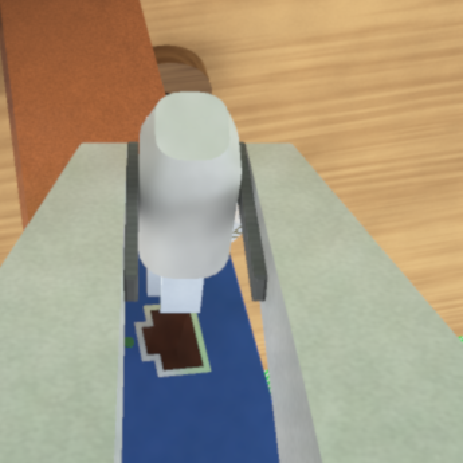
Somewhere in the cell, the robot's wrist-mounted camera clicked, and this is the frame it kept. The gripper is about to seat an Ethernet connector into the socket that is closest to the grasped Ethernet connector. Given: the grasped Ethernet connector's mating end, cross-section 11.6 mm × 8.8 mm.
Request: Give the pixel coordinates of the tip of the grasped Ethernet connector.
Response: (179, 284)

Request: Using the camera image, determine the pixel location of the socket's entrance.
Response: (176, 338)

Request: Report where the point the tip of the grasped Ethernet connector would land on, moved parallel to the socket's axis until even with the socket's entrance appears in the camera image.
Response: (171, 311)

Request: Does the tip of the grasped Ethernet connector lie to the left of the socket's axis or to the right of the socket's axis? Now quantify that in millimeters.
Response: Left, 2.2 mm

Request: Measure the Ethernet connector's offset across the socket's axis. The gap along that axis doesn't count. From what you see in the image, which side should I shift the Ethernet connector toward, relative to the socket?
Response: The right

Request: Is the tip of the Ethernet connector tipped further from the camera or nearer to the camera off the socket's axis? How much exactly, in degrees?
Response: Further, 3°

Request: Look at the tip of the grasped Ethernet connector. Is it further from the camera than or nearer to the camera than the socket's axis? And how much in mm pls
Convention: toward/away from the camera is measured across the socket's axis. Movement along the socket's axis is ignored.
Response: Further, 5.1 mm

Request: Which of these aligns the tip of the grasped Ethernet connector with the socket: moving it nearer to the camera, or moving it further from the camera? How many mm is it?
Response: Nearer, 5.1 mm

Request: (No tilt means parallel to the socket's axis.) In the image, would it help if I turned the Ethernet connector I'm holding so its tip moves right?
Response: No

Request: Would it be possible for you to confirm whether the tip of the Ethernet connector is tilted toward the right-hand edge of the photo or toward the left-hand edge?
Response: It is tilted toward the right-hand edge.

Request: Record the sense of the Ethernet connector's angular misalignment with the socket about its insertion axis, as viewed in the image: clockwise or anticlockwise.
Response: clockwise

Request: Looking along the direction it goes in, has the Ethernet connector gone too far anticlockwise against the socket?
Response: No
